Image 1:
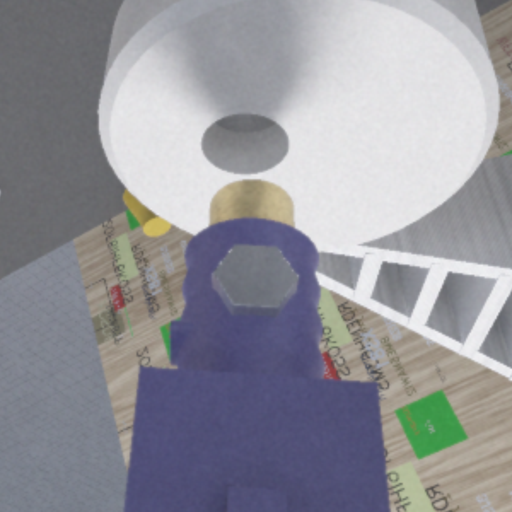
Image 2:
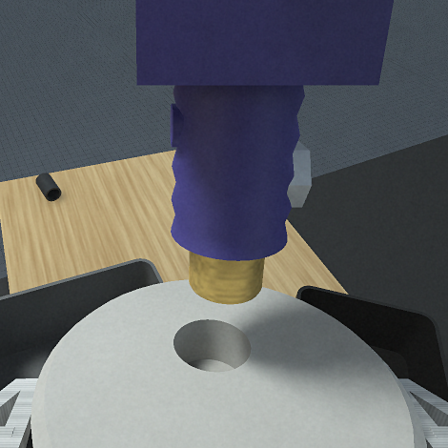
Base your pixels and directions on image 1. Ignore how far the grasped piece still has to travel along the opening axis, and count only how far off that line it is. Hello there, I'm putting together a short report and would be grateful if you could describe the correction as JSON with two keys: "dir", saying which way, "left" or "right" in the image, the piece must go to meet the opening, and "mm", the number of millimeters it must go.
{"dir": "left", "mm": 1.0}
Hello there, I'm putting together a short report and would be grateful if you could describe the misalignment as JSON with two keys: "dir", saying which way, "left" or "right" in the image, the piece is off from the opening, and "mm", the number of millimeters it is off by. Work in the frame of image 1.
{"dir": "right", "mm": 1.0}
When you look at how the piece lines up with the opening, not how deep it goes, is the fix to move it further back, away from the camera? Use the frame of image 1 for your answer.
Yes
